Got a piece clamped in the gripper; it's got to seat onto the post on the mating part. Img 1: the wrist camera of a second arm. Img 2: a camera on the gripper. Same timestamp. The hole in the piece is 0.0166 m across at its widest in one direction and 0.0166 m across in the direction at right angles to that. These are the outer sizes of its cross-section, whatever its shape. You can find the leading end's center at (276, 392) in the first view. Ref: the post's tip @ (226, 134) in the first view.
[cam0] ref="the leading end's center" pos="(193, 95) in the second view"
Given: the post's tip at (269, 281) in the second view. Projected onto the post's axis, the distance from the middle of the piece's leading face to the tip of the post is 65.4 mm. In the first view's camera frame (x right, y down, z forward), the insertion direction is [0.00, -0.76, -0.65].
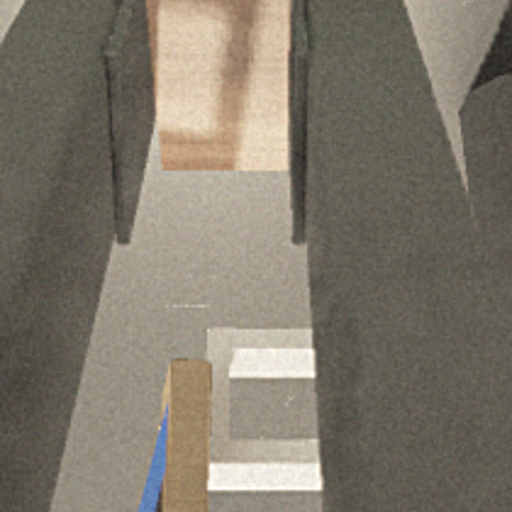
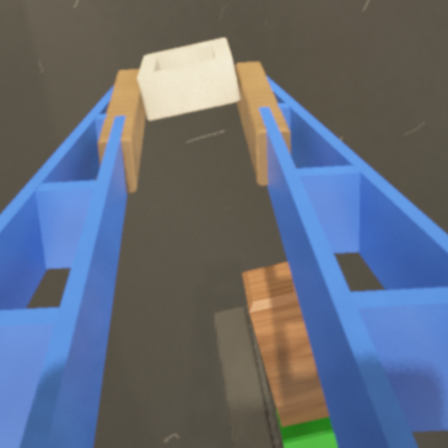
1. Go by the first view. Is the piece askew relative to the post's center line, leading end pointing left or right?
right

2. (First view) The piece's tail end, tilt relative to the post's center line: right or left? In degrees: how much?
left, 2 degrees

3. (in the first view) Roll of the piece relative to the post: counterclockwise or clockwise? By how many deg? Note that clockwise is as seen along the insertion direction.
clockwise, 1 degree

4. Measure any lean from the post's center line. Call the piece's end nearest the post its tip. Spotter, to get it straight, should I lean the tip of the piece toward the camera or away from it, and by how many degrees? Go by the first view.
Away from the camera, 6°

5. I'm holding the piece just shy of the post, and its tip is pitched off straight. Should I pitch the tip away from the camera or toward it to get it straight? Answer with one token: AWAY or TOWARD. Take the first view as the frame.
AWAY
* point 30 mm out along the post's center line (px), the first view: (231, 270)
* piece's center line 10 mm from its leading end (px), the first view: (274, 417)
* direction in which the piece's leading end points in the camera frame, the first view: [0.03, -0.69, -0.73]
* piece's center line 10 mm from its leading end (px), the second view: (185, 61)
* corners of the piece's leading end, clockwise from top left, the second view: (153, 91), (233, 73), (241, 101), (147, 121)
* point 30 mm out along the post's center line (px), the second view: (247, 198)
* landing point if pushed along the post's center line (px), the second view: (246, 285)
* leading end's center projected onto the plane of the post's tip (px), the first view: (279, 132)
